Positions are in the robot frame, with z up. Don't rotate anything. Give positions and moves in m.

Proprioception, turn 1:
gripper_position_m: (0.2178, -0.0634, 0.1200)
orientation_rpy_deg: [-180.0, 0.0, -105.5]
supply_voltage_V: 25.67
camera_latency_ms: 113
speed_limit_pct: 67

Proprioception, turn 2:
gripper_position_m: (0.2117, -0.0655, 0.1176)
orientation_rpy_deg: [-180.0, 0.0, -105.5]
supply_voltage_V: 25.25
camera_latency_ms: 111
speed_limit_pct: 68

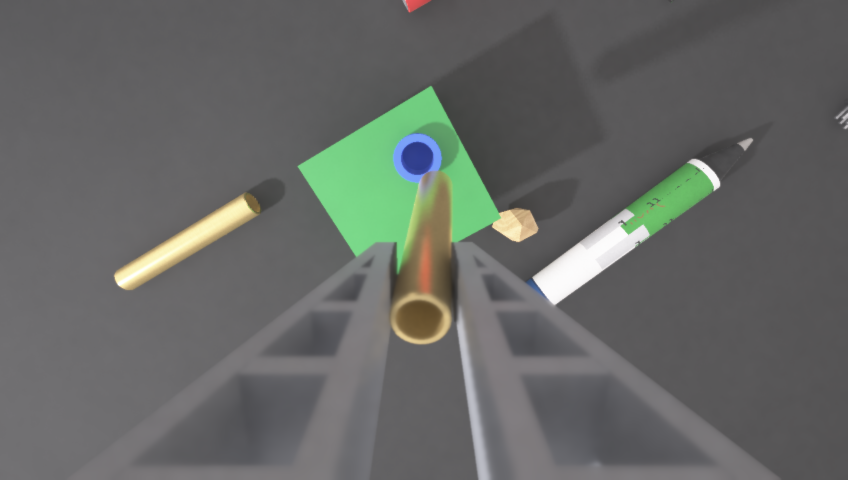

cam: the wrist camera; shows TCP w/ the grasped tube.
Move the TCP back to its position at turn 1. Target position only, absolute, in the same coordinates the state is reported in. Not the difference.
(0.2178, -0.0634, 0.1200)
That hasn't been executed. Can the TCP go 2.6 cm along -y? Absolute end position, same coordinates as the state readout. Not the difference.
(0.2117, -0.0915, 0.1176)
